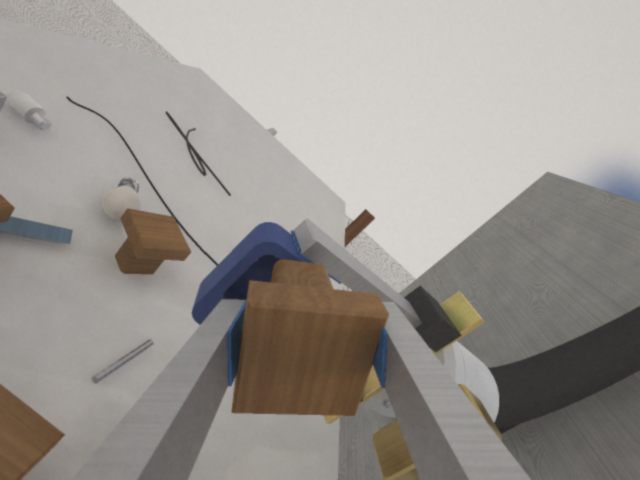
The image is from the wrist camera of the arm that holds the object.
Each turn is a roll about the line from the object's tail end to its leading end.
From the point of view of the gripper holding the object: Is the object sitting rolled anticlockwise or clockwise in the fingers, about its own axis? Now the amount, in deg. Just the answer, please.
10° clockwise

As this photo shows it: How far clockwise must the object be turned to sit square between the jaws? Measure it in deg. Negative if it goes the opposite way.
-10

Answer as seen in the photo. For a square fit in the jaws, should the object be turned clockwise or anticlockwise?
Anticlockwise

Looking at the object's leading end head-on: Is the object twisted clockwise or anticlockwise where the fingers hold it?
Anticlockwise
